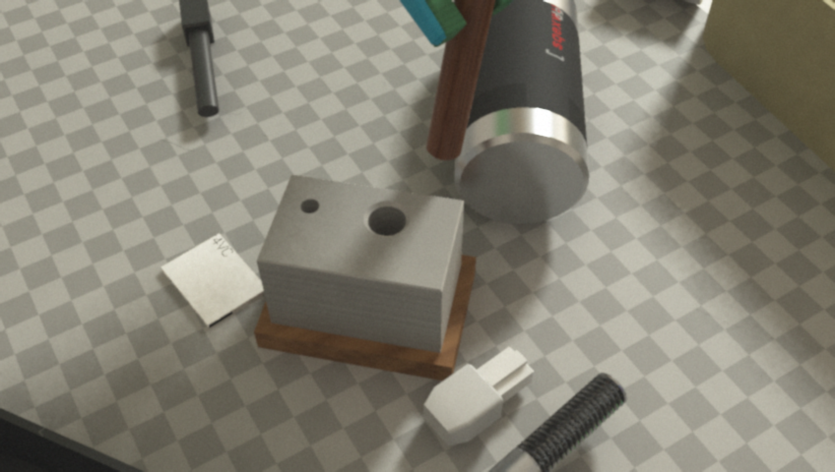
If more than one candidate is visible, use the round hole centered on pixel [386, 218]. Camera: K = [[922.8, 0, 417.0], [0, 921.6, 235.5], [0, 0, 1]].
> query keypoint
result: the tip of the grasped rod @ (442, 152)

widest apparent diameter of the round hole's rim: 38 px
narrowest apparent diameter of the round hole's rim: 29 px
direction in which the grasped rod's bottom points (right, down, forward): [-0.14, 0.72, 0.68]
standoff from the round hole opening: 0.0010 m
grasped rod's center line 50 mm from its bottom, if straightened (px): (444, 30)
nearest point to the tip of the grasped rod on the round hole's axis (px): (386, 216)
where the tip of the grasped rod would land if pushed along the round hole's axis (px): (442, 154)
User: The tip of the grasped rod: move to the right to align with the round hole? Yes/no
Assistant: no
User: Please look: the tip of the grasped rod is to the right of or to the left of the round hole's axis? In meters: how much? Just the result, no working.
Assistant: right, 0.0181 m
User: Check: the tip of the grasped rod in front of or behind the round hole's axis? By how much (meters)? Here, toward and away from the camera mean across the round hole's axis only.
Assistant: behind, 0.0268 m
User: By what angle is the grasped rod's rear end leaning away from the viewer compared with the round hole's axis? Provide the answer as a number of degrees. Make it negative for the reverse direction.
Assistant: +8
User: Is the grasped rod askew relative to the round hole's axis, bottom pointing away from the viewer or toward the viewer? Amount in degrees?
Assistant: toward, 8 degrees
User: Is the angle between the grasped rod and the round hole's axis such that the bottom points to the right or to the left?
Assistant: left
